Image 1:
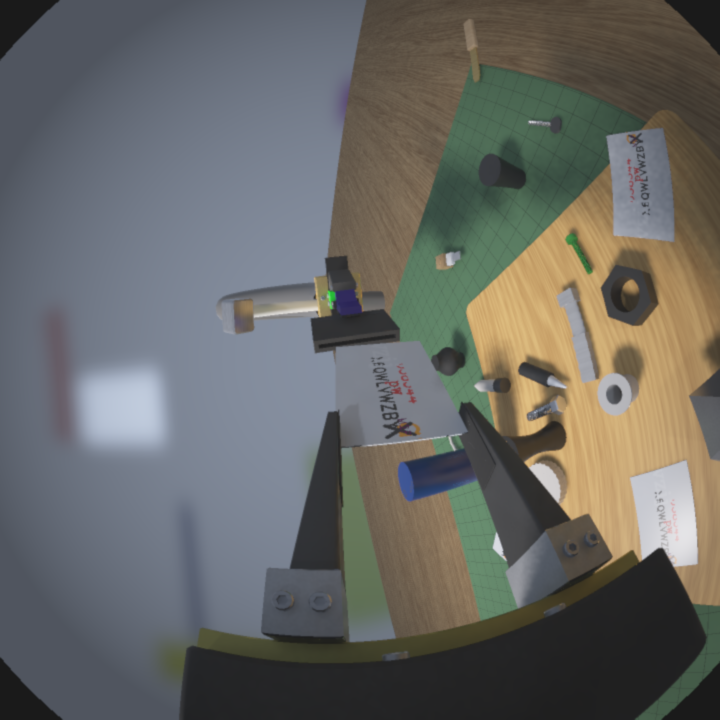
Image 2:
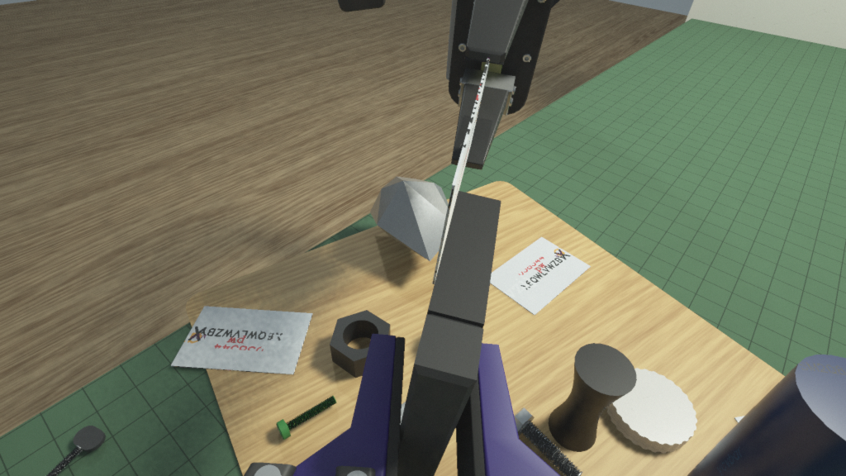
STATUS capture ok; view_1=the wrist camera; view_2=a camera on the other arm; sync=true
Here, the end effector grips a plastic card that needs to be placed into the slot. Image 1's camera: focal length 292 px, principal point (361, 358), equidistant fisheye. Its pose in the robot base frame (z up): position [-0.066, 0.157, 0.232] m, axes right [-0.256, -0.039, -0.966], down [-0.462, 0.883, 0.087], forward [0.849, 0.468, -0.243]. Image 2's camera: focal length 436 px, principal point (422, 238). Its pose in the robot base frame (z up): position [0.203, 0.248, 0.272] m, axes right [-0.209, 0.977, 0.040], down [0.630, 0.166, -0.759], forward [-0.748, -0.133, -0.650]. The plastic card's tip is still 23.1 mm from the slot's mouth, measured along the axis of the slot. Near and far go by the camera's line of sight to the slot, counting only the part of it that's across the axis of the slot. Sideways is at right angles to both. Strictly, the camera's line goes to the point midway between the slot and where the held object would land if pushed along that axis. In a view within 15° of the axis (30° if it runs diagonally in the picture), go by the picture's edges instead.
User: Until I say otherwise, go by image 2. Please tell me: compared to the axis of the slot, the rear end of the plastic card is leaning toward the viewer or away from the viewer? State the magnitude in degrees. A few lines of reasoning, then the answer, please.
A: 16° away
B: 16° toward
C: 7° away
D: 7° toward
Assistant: Tip at (441, 242)
50 mm back along its center line: (466, 148)
If it were straight, that would be at (463, 160)
The difference has a component of 13.2 px toward the viewer
At about 2.08 px/mm, that's 13.2 / 2.08 = 6.3 mm
Its rear end leans asin(6.3 / 50) = 7° that way, so its tip points away from the viewer
=> D
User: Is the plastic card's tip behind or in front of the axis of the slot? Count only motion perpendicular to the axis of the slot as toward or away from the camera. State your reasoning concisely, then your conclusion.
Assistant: Image 2: tip at (441, 242), slot at (455, 280)
Image 1: tip at (378, 344), slot at (357, 341)
Let g be the gap along the axis, d the offset away from image 2's camera, and s the offset to the right in image 2
s ≈ -6.9 mm
In image 2 it looks 11.6 mm out along the axis: 0.76 g - 0.65 d - 0.02 s = 11.6
In image 1 it looks 10.9 mm across the axis (right is positive): 0.95 d - 0.32 s = 10.9
Solving: g = 22.9 mm, d = 9.1 mm
=> behind
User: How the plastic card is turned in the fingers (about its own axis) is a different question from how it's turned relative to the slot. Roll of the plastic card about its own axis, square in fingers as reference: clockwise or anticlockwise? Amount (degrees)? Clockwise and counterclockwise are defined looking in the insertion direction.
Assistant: anticlockwise, 3°
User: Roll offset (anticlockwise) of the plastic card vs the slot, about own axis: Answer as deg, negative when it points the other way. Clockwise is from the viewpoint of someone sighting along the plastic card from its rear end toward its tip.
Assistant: 0
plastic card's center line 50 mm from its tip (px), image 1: (390, 389)
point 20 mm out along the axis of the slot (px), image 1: (363, 353)
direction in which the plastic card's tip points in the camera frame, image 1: [-0.07, -0.49, 0.87]
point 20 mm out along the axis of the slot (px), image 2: (465, 233)
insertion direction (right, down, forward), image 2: [-0.21, 0.67, -0.71]
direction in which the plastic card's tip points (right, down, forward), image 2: [-0.23, 0.76, -0.61]
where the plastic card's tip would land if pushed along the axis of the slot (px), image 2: (428, 294)
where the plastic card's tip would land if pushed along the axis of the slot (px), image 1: (370, 330)
